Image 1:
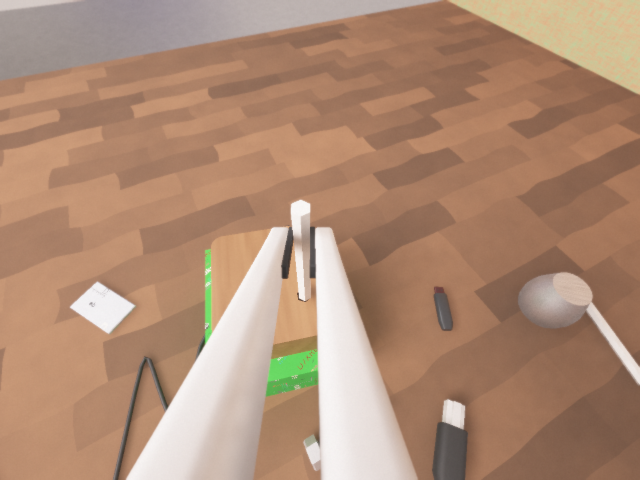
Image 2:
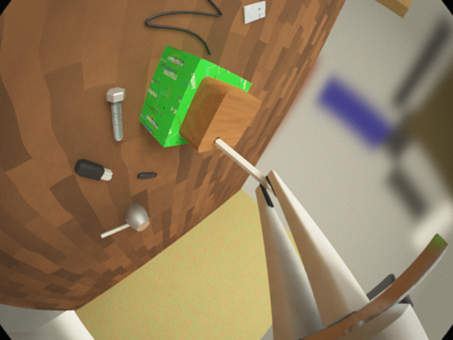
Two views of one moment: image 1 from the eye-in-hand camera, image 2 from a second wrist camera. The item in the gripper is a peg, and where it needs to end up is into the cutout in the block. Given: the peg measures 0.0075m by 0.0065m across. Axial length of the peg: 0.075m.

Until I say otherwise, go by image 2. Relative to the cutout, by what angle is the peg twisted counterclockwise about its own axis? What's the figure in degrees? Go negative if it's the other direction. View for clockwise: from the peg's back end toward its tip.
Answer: -11
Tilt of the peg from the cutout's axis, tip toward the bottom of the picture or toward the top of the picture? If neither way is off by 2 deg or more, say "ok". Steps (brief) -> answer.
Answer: Tip at [217, 141]
50 mm back along its center line: [257, 175]
If it were straight, that would be at [257, 175]
The difference has a component of 0.1 px toward the top of the picture
At about 1.15 px/mm, that's 0.1 / 1.15 = 0.1 mm
Its back end leans asin(0.1 / 50) = 0° that way
So: ok
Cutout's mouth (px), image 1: [304, 295]
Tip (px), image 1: [305, 294]
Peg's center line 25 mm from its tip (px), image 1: [304, 274]
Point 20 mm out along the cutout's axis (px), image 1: [303, 279]
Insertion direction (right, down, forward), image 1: [-0.02, 0.57, 0.82]
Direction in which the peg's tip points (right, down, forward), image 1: [-0.02, 0.56, 0.83]
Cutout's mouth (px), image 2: [216, 140]
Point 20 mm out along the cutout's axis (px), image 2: [232, 153]
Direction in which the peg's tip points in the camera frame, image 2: [-0.71, -0.63, 0.30]
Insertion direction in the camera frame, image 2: [-0.72, -0.64, 0.29]
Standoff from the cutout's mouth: 1.2 mm
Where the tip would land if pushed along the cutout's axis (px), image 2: [216, 140]
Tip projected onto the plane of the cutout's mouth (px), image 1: [305, 295]
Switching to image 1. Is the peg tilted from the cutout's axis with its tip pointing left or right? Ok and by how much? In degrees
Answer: 0 deg
